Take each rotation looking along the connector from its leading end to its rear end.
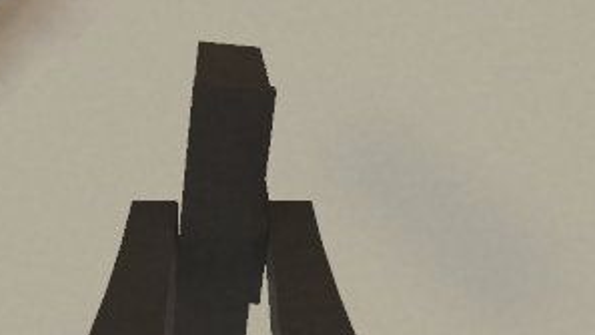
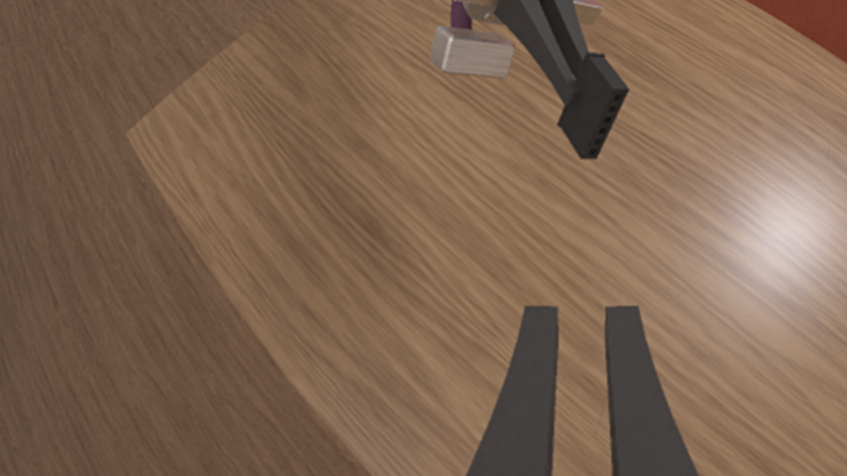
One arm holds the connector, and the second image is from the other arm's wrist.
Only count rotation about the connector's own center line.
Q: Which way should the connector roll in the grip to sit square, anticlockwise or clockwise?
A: Clockwise
